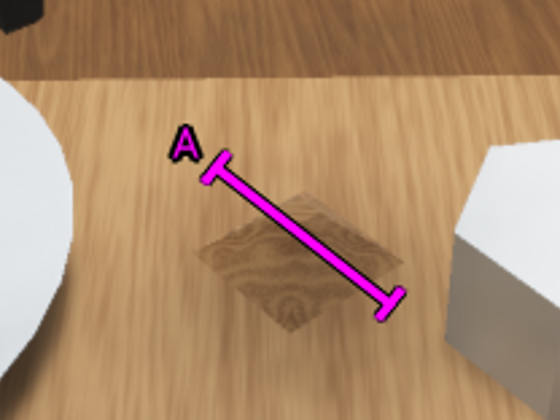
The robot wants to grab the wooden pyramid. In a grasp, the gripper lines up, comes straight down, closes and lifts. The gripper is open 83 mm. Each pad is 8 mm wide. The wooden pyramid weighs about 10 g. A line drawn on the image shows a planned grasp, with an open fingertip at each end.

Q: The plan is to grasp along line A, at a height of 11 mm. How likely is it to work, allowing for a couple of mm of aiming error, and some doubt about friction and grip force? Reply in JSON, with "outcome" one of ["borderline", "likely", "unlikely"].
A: {"outcome": "unlikely"}
